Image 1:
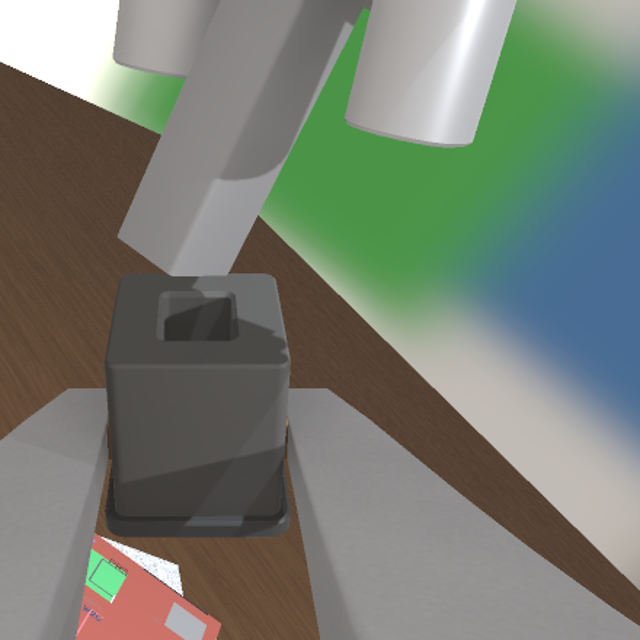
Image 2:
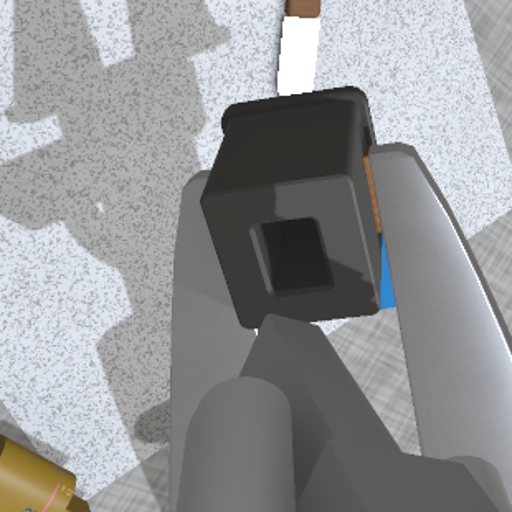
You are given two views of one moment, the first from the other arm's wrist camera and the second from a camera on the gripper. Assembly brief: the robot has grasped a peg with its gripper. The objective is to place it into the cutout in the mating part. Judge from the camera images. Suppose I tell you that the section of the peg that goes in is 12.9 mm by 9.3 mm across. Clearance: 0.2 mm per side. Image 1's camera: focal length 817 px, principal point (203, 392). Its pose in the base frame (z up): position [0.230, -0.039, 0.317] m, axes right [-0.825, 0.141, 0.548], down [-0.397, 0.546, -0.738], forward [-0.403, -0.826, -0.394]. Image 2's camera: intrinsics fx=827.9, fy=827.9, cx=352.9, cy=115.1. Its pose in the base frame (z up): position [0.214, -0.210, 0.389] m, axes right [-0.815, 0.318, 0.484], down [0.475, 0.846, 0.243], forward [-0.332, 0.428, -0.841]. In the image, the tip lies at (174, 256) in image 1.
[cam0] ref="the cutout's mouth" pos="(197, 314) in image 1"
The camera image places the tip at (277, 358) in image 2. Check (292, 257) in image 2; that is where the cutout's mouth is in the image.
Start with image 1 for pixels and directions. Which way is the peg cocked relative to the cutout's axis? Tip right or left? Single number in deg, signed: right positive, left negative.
-25

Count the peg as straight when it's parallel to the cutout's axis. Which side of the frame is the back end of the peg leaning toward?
Right

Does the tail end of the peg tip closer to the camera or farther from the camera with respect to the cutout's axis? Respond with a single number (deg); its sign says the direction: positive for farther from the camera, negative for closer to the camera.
6

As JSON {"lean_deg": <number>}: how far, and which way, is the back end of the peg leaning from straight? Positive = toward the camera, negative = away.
{"lean_deg": -6}

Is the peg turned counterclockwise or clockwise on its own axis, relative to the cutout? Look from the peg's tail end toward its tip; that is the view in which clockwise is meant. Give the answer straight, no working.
clockwise

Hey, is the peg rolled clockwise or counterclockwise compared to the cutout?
clockwise

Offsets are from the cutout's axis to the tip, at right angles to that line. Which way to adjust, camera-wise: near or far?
Far.

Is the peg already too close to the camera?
Yes
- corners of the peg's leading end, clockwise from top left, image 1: (114, 235), (176, 238), (229, 275), (171, 276)
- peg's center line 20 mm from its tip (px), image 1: (248, 99)
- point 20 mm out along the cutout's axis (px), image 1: (197, 173)
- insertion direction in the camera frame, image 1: [0.00, 0.83, 0.55]
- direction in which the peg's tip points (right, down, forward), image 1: [-0.43, 0.81, 0.40]
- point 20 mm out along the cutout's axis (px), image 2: (276, 348)
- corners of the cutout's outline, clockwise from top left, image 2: (252, 227), (313, 219), (331, 287), (272, 294)
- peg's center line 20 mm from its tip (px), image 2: (321, 440)
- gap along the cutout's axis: 12.6 mm
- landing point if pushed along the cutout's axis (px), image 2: (287, 302)
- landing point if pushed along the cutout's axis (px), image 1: (175, 345)

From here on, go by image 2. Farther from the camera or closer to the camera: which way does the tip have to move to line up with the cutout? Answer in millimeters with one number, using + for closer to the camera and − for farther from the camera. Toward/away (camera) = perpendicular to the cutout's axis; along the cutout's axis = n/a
9.0

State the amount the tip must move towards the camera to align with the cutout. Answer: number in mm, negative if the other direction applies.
9.0
